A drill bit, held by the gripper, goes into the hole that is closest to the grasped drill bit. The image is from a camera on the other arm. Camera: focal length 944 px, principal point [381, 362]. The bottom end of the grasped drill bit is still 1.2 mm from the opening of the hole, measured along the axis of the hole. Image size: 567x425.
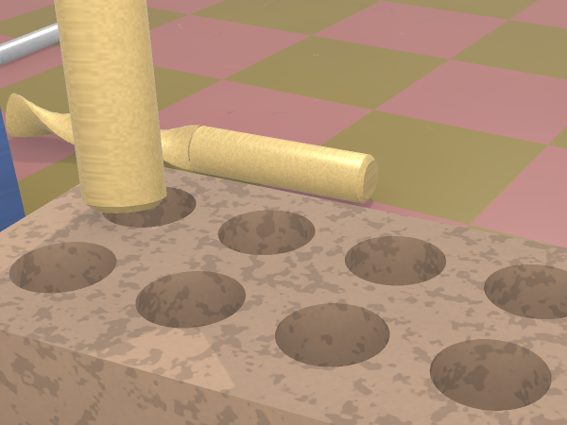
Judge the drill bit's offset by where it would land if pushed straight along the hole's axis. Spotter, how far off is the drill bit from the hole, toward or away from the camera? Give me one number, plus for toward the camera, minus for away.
+1.2 mm
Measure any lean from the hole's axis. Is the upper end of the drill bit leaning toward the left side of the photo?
No
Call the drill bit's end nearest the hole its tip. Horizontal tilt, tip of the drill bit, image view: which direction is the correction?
Right
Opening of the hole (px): [149, 206]
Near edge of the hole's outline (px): [153, 226]
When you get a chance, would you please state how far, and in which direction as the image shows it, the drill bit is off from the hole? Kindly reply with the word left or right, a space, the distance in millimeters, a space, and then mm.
left 3.5 mm
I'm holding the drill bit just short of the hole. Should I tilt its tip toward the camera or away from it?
Away from the camera.
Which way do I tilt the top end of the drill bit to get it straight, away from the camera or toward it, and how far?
Toward the camera, 11.9 degrees
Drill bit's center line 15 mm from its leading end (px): [113, 105]
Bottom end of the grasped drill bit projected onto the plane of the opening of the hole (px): [127, 212]
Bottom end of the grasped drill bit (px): [126, 204]
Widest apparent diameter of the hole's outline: 95 px
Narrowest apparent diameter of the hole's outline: 40 px
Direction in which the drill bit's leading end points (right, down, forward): [0.01, 0.92, 0.40]
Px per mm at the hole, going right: 6.5
